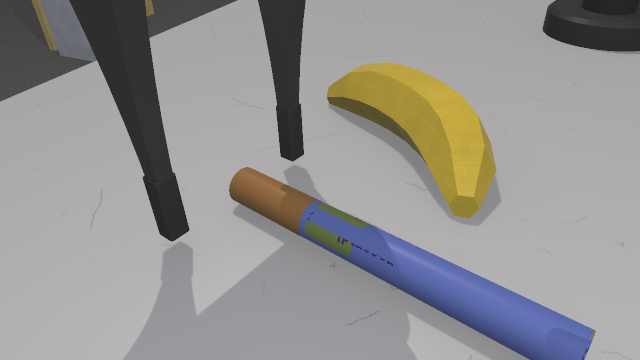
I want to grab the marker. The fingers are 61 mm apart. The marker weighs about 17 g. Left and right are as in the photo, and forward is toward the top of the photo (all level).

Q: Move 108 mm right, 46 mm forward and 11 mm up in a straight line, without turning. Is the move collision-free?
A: No.
